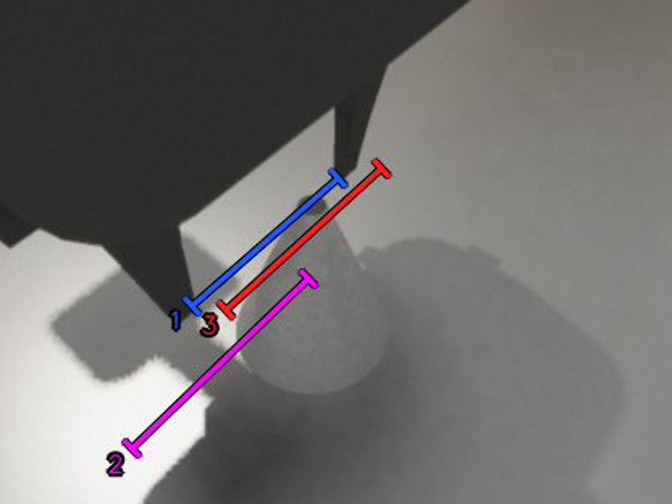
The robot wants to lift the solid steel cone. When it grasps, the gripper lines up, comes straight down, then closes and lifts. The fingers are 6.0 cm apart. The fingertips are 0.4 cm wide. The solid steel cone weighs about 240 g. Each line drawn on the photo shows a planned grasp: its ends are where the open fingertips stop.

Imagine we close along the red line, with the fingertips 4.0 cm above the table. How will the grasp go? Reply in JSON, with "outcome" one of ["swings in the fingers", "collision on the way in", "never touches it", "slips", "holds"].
{"outcome": "holds"}
